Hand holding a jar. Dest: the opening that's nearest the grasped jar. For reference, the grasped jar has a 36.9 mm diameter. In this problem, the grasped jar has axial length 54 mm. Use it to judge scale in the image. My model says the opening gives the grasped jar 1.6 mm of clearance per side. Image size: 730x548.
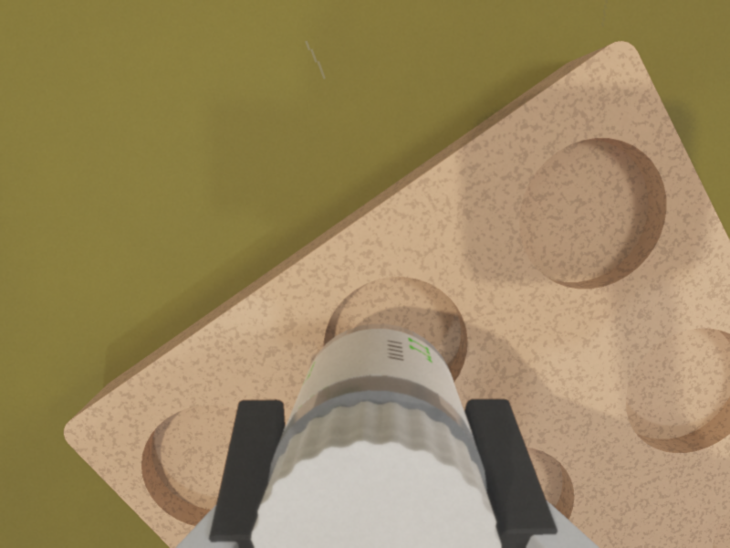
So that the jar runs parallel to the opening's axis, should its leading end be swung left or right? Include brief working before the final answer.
Leading end at (379, 391)
50 mm back along its center line: (375, 534)
If it were straight, that would be at (408, 547)
The difference has a component of 28.7 px left
At about 6.67 px/mm, that's 28.7 / 6.67 = 4.3 mm
Its back end leans asin(4.3 / 50) = 5° that way, so its leading end points right
Answer: left
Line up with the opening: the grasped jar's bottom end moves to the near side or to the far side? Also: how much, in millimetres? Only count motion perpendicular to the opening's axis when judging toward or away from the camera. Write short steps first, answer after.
Leading end at (379, 391), opening at (396, 347)
Gap along the axis ≈ 12.7 mm
Pushed straight in, it lands at (374, 370)
Its miss has a component of 17.2 px to the far side
Scale that way ≈ 3.36 px/mm
Offset = 17.2 / 3.36 = 5.1 mm
Answer: 5.1 mm to the near side
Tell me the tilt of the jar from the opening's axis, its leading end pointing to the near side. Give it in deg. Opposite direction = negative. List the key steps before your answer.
If it were straight, the jar would be seen about 27° from end-on
It's seen about 24° from end-on
Its back end leans 27 - 24 = 3° to the near side, so its leading end points to the far side
Answer: -3
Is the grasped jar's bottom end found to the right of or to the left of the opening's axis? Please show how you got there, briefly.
Leading end at (379, 391), opening at (396, 347)
Gap along the axis ≈ 12.7 mm
Pushed straight in, it lands at (374, 370)
Its miss has a component of 26.3 px left
Scale that way ≈ 3.61 px/mm
Offset = 26.3 / 3.61 = 7.3 mm
Answer: left
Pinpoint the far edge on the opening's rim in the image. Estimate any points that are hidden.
(411, 410)
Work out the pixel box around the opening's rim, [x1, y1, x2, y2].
[323, 276, 467, 413]
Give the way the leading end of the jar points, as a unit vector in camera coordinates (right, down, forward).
[0.04, -0.18, 0.98]
